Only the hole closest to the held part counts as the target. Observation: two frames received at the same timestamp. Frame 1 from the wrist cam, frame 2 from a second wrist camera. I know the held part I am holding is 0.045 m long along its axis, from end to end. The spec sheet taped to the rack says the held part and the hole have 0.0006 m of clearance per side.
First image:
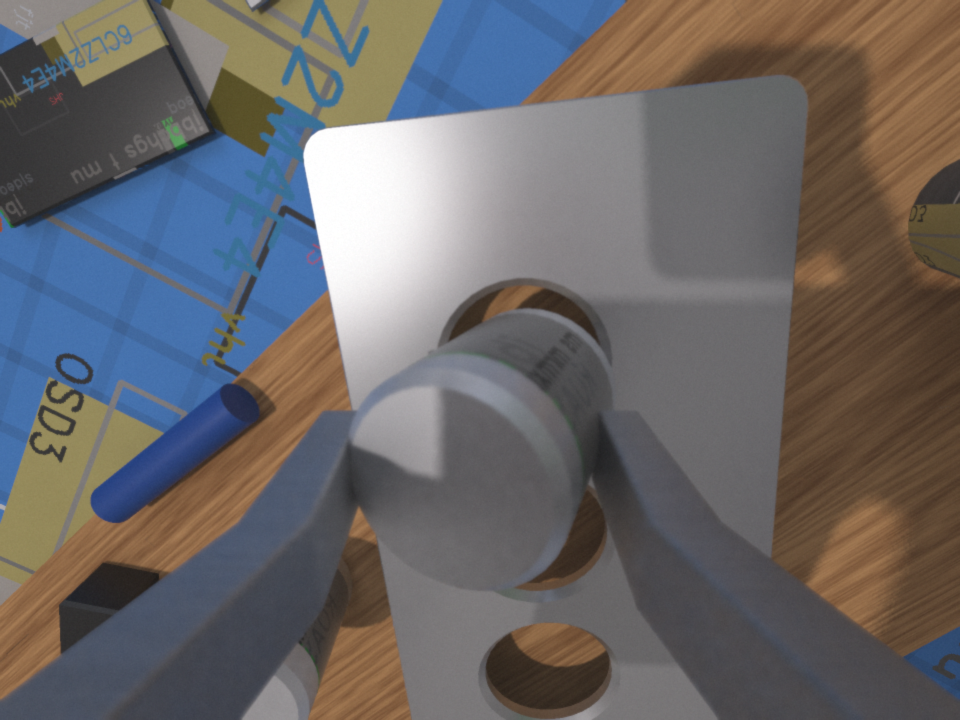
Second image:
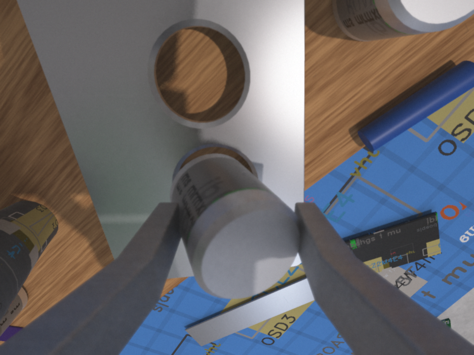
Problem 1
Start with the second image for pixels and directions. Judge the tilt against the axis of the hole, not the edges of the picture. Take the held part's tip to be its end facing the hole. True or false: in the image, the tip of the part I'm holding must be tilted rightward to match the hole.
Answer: True
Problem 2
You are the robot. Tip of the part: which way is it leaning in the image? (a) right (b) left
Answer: b
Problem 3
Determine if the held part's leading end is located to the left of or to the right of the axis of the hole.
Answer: left
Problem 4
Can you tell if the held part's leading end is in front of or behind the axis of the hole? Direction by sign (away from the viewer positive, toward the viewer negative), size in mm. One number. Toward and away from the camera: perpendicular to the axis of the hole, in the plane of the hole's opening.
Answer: -1.5
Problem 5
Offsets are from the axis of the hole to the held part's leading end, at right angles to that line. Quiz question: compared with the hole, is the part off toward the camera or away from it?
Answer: Toward it
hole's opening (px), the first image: (523, 365)
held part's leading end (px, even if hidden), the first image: (533, 387)
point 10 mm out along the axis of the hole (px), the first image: (525, 381)
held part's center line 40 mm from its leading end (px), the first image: (458, 476)
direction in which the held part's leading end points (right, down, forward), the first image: [0.37, -0.28, 0.89]
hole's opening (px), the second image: (215, 185)
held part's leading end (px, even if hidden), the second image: (210, 190)
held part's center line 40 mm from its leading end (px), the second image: (247, 247)
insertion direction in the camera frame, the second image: [-0.03, -0.41, 0.91]
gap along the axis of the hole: 9.0 mm
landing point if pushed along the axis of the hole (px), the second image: (211, 181)
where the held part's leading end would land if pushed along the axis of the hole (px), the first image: (531, 373)
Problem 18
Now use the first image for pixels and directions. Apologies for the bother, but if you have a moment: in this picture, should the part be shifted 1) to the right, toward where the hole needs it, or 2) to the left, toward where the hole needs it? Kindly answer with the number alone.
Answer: 2
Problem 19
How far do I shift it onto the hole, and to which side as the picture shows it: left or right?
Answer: 1.4 mm to the left
